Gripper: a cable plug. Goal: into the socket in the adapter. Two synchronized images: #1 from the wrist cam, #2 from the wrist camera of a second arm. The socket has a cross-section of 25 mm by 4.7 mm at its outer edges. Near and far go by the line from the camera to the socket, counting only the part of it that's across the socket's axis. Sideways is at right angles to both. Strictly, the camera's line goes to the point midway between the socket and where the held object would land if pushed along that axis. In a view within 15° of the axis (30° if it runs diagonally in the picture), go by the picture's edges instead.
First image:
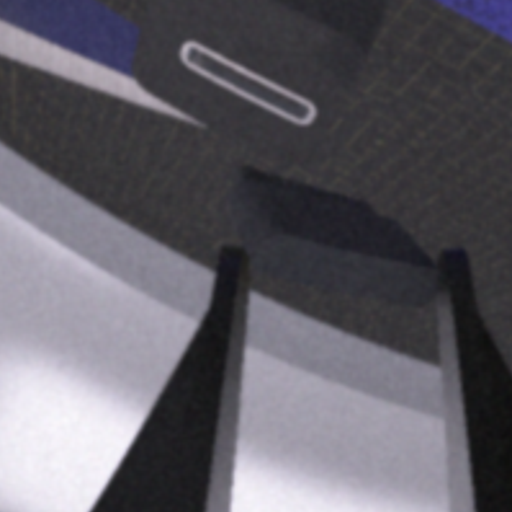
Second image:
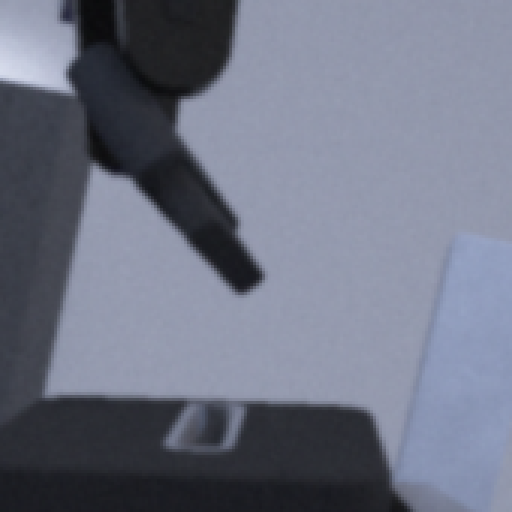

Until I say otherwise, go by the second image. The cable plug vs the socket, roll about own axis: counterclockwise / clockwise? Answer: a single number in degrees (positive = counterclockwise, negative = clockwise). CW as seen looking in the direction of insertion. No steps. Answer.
-6
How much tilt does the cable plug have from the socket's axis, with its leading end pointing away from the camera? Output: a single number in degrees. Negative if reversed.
-30
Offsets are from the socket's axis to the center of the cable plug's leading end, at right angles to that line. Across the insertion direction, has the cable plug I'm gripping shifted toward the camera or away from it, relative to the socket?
It has shifted away from the camera.
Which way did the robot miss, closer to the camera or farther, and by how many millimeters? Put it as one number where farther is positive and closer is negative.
+17.6 mm
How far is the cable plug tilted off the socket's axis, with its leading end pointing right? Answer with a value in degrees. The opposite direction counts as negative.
32
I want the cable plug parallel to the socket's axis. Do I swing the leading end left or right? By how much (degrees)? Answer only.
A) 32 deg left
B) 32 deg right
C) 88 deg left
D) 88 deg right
A
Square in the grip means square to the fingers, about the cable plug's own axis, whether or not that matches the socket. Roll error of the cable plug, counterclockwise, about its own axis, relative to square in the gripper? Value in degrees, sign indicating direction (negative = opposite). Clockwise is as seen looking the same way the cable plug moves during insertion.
-25
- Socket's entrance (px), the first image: [246, 84]
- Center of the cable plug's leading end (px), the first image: [302, 195]
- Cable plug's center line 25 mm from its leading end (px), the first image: [350, 269]
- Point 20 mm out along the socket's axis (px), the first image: [198, 158]
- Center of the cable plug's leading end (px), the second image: [230, 261]
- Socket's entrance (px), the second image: [208, 424]
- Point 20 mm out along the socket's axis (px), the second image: [212, 236]
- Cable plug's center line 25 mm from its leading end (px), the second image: [128, 111]
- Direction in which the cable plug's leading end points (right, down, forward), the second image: [0.51, 0.78, -0.36]
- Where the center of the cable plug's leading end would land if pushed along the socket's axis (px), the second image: [226, 398]
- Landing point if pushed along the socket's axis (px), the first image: [332, 129]
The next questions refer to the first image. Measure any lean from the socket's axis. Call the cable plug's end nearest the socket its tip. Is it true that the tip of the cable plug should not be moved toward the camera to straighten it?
No
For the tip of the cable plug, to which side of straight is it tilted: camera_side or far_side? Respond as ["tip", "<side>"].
["tip", "far_side"]
